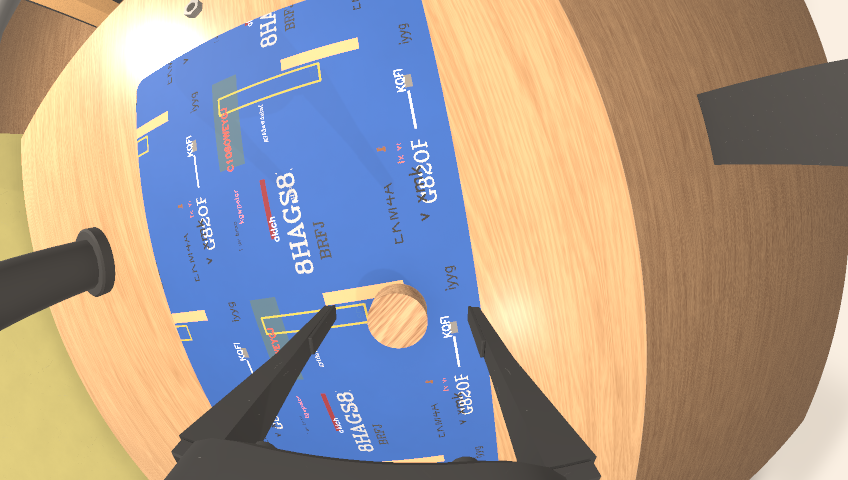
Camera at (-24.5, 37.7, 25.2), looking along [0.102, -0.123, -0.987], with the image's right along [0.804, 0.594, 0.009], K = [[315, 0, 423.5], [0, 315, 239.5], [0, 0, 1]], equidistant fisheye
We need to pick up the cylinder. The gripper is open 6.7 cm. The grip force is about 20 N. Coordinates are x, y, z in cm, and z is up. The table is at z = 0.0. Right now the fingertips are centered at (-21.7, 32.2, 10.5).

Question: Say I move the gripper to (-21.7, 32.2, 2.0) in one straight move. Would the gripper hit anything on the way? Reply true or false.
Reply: false
